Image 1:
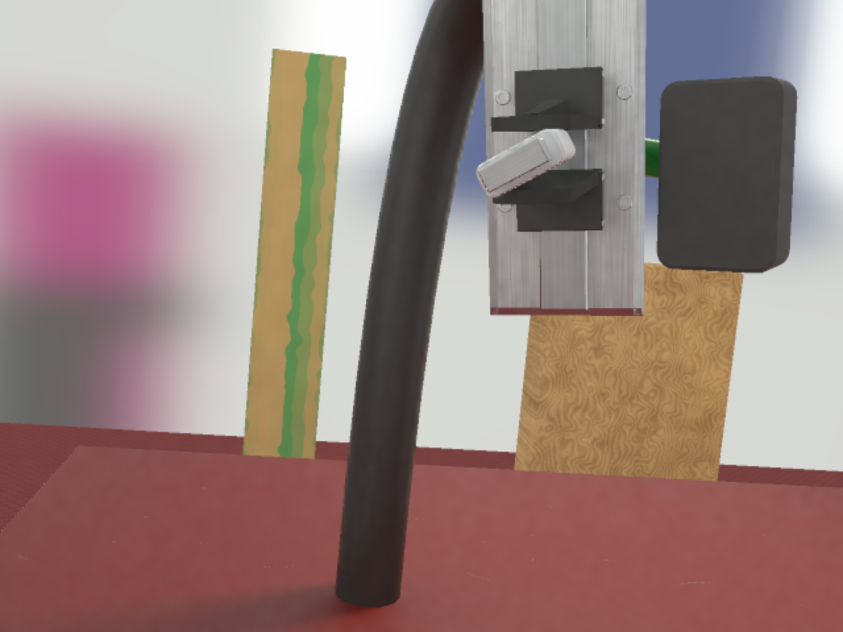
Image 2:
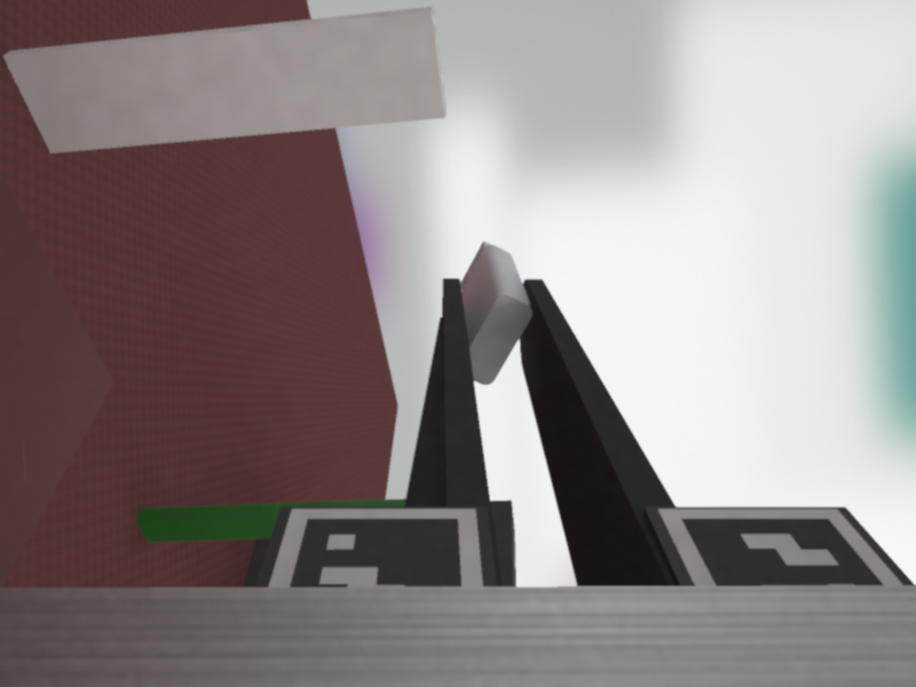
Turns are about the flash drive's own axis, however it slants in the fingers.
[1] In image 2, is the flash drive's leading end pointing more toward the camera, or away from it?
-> away
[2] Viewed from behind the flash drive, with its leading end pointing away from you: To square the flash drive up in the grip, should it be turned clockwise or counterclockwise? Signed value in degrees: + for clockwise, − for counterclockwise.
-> -26
